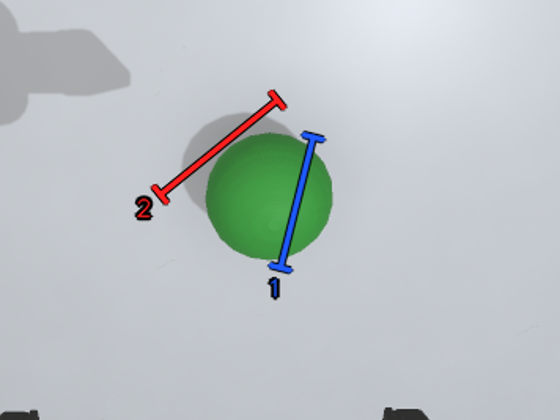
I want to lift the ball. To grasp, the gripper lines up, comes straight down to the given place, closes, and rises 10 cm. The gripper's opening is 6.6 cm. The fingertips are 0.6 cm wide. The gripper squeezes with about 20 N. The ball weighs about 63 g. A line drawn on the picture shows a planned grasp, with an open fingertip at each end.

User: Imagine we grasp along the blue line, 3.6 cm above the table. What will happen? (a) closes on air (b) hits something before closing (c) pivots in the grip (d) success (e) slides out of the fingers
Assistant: d
